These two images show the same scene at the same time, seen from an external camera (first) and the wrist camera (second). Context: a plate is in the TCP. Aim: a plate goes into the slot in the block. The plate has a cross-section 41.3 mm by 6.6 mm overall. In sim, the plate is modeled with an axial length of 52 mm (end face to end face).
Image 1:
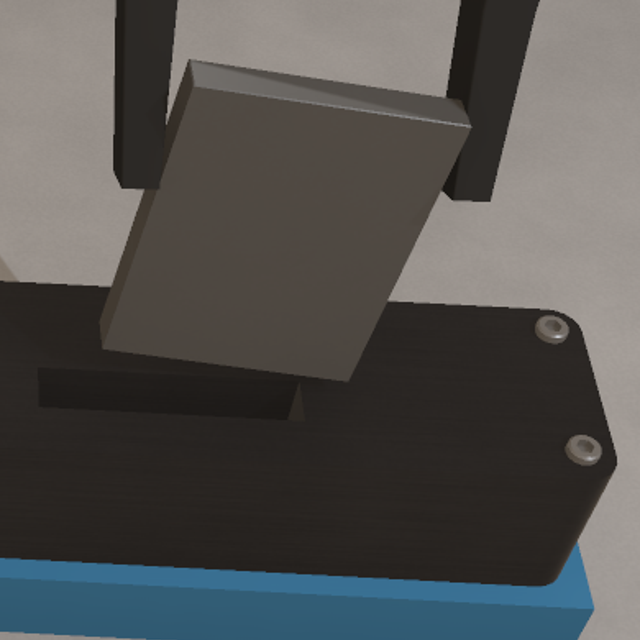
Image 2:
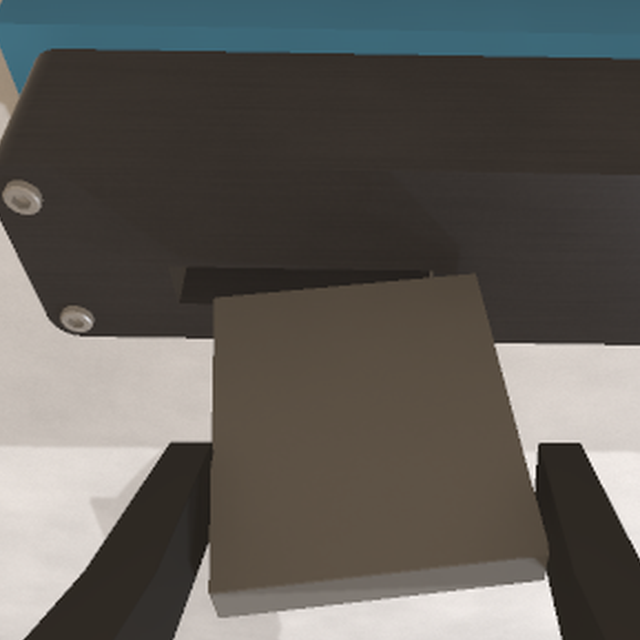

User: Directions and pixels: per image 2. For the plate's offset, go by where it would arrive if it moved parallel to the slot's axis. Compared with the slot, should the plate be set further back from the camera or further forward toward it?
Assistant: Further back
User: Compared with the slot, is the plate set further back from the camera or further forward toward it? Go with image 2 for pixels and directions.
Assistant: Further forward
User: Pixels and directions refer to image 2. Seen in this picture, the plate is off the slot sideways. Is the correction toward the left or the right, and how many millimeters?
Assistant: Toward the left, 7.5 mm
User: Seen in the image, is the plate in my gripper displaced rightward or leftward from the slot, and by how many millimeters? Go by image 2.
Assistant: Rightward, 7.5 mm
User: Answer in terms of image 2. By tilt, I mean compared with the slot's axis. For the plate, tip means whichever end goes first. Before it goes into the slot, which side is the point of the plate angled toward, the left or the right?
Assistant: It's angled toward the left.
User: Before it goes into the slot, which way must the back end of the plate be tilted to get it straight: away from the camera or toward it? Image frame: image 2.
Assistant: The back end must be tilted 5° away from the camera.
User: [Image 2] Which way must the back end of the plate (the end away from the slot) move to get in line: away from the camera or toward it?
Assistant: Away from the camera
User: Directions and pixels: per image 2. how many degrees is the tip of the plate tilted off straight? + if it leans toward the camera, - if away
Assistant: -5°
